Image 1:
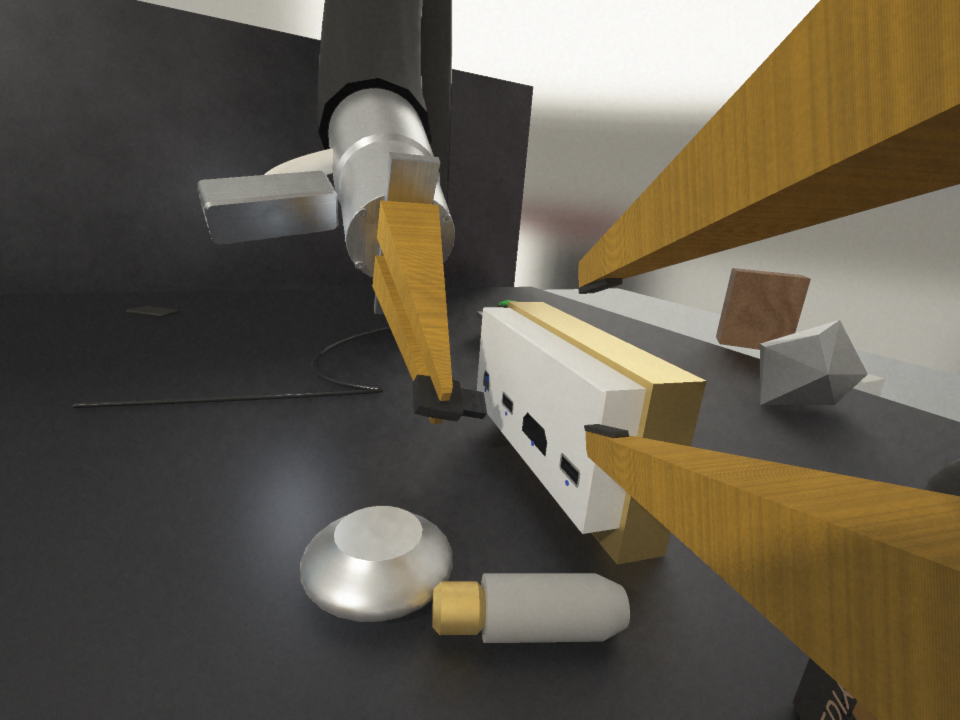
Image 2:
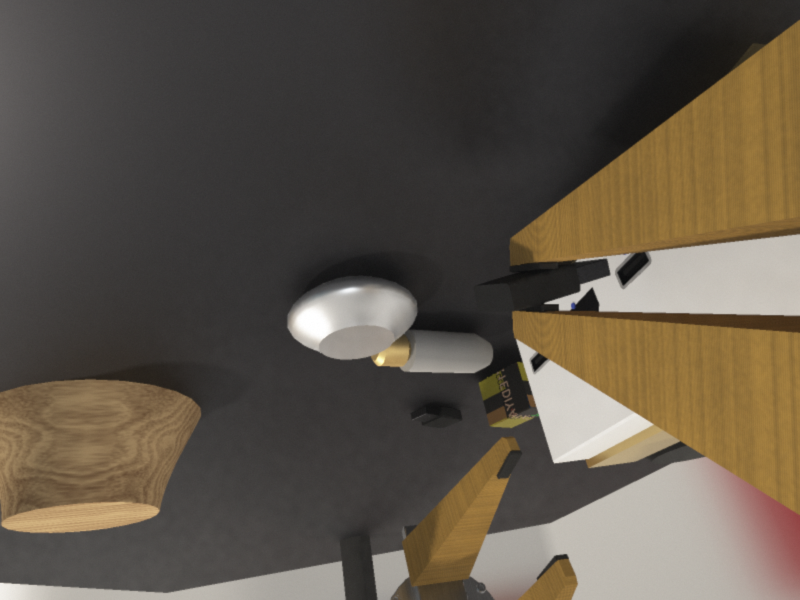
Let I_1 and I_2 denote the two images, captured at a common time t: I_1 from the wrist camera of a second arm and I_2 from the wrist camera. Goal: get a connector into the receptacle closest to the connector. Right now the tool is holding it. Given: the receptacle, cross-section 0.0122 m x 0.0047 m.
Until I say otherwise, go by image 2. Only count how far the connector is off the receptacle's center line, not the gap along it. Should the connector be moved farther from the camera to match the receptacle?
No

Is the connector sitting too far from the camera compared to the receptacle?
Yes

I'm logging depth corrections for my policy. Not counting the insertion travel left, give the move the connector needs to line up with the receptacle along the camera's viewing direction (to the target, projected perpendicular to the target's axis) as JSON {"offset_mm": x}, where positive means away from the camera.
{"offset_mm": -0.7}

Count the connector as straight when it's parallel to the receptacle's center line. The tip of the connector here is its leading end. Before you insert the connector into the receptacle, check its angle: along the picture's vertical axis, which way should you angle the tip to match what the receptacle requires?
Down

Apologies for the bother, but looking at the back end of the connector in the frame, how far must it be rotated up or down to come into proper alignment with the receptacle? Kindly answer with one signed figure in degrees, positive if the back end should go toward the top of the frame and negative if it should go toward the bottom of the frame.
+12.1°

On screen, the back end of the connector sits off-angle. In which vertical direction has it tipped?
Down

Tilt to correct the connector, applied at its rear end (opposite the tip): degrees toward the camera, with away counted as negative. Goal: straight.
-6.7°

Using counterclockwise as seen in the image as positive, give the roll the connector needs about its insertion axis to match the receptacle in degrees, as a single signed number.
30.9

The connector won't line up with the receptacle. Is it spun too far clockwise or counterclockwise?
It's spun 30.9° too far clockwise.
